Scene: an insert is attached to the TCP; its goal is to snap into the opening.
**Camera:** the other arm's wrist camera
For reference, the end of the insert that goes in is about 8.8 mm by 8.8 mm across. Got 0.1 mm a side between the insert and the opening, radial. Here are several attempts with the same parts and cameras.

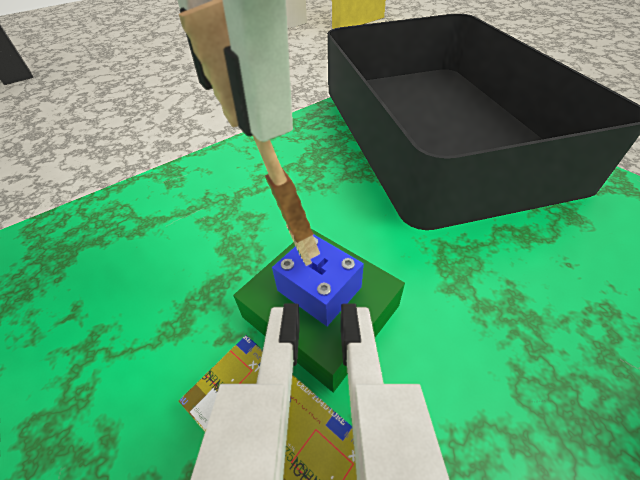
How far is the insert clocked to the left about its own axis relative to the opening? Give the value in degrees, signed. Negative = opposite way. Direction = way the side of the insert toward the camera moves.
26
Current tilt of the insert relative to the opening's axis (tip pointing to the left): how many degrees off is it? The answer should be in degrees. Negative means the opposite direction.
-13
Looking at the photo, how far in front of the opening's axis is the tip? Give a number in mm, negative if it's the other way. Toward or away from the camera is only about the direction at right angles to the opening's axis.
0.6
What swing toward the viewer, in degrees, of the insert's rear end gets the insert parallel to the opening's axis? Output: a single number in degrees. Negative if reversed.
7

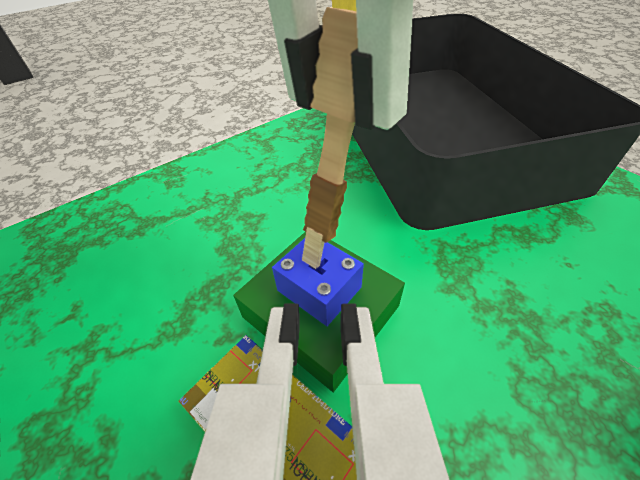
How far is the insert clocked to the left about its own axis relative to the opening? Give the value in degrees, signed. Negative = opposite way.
-2
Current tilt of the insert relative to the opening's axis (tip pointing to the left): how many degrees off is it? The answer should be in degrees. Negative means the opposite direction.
12
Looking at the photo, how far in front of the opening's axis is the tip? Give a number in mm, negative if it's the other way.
-1.8
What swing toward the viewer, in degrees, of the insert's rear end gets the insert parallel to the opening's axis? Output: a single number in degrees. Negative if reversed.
11

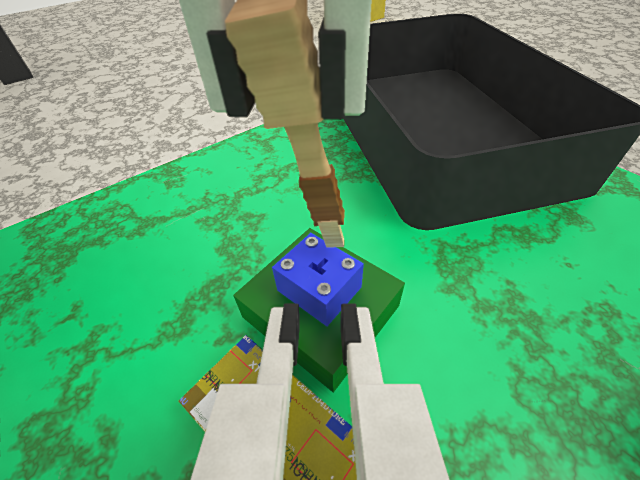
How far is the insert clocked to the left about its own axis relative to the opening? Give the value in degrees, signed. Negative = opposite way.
-33
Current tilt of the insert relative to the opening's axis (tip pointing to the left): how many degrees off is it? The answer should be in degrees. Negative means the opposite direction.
-10
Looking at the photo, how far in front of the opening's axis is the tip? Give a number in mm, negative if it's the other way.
-8.3
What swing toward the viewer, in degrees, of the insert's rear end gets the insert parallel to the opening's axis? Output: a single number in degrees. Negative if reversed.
-6

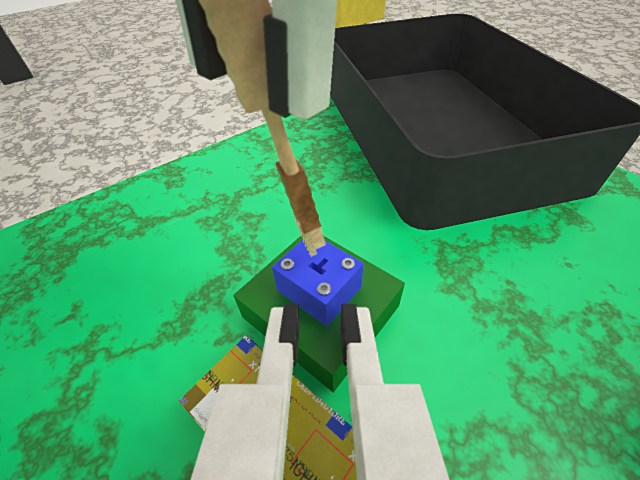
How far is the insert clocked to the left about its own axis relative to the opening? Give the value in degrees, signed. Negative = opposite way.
28
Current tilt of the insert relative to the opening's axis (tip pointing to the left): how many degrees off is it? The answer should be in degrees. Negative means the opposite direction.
-10
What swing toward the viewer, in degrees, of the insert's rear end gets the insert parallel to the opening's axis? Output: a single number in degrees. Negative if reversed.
2

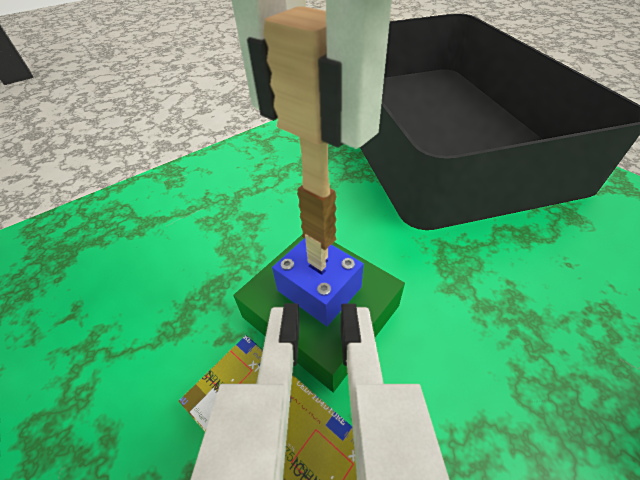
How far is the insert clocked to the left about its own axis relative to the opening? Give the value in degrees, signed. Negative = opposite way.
0
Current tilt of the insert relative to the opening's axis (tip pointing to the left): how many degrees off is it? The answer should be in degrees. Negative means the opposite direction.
0
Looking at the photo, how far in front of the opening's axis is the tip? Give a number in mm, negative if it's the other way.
0.0
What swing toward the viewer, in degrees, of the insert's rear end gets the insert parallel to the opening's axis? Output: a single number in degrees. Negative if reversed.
0

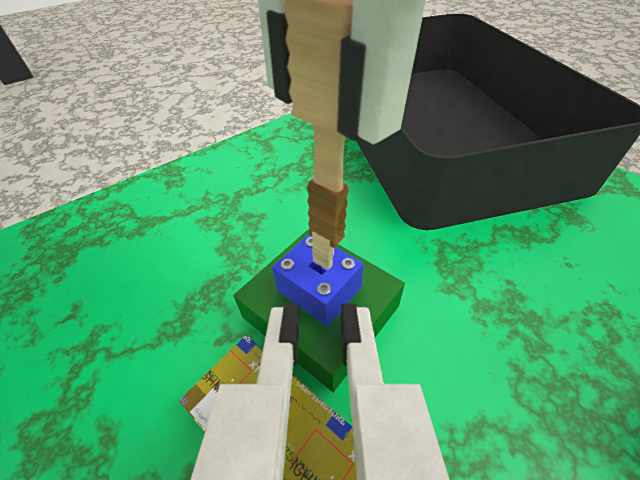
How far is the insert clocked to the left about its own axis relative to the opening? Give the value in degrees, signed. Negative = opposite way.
-3
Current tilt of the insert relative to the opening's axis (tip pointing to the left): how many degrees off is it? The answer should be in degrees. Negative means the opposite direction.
2
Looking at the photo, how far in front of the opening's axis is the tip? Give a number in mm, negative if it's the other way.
4.3
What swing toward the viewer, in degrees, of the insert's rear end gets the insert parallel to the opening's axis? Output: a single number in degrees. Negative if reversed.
-1

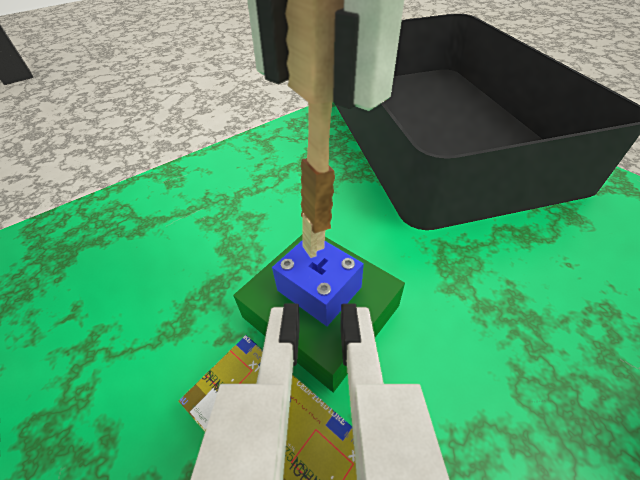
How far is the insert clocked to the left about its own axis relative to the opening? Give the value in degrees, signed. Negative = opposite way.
23
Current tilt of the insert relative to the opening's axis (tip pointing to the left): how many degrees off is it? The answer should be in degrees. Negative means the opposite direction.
4
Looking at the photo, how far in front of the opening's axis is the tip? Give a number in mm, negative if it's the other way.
-0.9
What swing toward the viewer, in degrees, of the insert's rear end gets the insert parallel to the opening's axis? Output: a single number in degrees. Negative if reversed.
6

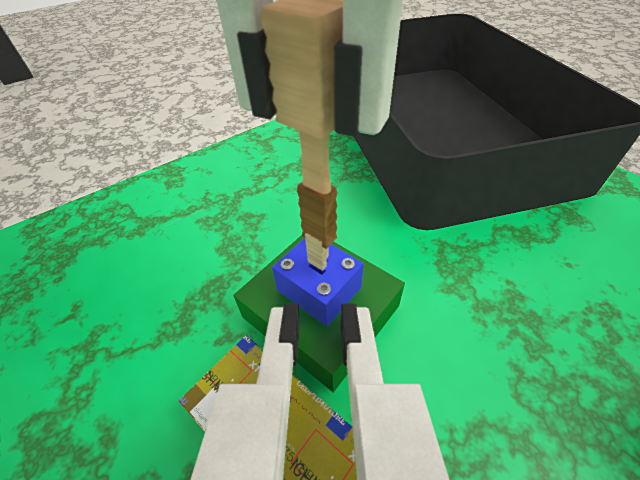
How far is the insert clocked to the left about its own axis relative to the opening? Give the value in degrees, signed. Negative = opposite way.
-2
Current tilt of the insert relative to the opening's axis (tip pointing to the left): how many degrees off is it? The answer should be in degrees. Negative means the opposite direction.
0
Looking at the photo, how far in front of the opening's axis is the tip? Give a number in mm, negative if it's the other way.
2.2
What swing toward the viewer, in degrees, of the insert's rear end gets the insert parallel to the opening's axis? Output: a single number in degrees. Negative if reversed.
0
